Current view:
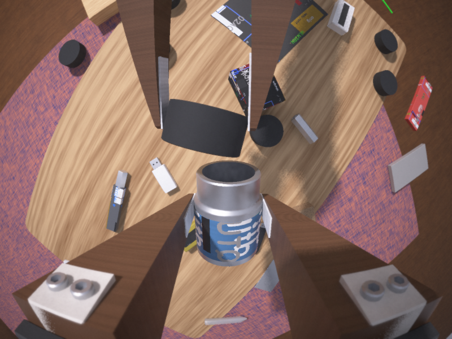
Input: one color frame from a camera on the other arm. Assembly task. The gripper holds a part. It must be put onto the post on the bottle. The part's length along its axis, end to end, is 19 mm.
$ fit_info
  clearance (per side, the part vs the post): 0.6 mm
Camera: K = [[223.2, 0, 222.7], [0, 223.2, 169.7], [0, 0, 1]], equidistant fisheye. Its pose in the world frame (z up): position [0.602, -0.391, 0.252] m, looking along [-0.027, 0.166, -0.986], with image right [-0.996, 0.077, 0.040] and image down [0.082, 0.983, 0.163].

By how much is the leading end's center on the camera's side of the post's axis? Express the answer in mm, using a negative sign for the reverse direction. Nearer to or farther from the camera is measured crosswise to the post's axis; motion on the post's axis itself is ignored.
6

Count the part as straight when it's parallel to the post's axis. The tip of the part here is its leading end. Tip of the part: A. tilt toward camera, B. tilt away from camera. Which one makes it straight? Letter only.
B

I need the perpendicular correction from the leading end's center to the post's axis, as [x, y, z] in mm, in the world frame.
[-14.4, -0.2, -5.7]

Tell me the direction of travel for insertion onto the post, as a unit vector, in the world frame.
[0.07, 0.97, -0.22]

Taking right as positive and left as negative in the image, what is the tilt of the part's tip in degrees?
-14°

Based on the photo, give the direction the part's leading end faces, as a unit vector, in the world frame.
[0.32, 0.95, -0.05]

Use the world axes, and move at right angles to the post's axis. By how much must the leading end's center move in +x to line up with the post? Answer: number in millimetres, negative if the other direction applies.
-14

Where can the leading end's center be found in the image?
[200, 146]

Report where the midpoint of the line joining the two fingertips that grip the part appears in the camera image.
[205, 127]

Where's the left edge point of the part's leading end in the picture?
[162, 137]

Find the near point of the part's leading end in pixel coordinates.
[199, 152]

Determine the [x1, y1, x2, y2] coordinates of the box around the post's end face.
[197, 160, 259, 184]

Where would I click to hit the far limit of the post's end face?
[227, 160]

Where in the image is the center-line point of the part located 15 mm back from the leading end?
[207, 116]

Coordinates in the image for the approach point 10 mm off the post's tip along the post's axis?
[228, 153]

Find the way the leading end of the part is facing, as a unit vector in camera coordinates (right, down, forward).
[-0.25, 0.95, 0.20]

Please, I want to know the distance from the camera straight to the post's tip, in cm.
12.0 cm

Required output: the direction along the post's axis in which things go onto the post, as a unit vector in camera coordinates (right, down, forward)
[-0.01, 0.93, 0.38]

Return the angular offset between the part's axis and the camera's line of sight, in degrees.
83°

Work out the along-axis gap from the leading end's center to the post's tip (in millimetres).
15 mm

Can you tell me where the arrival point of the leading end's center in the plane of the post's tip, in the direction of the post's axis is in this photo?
[201, 175]

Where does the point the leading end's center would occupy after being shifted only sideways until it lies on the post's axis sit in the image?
[229, 143]

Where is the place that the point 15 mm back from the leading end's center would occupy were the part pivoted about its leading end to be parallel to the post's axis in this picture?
[199, 116]
